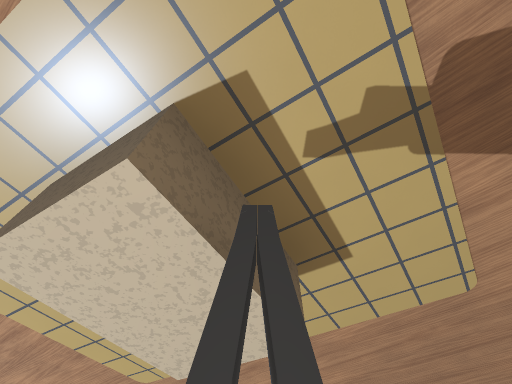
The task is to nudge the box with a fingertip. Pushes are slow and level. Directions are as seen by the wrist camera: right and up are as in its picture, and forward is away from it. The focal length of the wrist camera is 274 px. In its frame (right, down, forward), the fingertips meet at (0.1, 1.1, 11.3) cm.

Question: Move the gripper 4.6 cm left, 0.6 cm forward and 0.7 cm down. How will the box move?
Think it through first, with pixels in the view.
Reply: The push goes from (257, 218) to (150, 233).
In the view, it goes mostly left.
The center of mass is at (176, 263). Projected to the push's height, it's at (167, 290).
The push's line passes above the center of mass.
Pushing left, above the center of mass, turns it counterclockwise.
Answer: It slides, and turns counterclockwise by about 25° (seen from above).

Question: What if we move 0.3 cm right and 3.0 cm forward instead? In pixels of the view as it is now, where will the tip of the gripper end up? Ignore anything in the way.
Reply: (262, 212)

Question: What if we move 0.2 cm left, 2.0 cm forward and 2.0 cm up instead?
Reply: (253, 173)

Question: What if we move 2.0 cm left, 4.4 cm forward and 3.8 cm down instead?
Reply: (221, 278)

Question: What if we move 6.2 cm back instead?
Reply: (258, 248)
